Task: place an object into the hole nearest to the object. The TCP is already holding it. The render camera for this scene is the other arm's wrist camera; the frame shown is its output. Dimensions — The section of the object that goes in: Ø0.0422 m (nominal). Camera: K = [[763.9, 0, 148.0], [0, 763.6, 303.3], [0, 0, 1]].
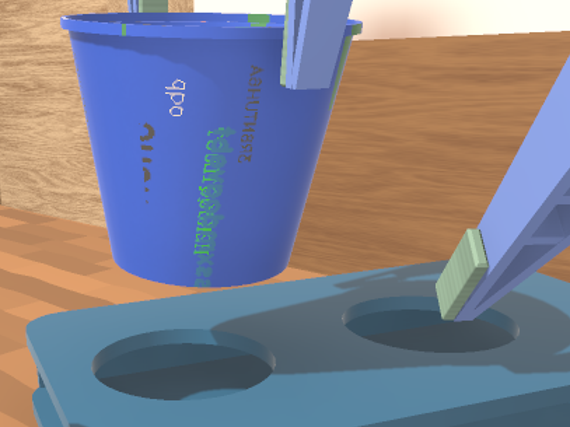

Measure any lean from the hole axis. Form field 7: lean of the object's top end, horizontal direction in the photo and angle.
Right, 3°
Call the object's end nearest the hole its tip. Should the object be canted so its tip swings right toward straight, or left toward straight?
Right
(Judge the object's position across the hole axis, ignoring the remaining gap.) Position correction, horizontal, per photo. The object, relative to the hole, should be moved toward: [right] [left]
Left
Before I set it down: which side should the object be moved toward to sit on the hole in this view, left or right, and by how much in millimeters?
Left, 4.8 millimeters
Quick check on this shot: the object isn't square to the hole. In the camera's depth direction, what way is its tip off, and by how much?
Away from the camera, 5°
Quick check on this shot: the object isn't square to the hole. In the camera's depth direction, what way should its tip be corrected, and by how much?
Toward the camera, 5°
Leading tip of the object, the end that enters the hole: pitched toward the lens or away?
Away
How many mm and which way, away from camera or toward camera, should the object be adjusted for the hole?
2.8 mm toward the camera.
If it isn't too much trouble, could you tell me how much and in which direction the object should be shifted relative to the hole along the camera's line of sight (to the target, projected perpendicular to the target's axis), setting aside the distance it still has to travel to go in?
2.8 mm toward the camera
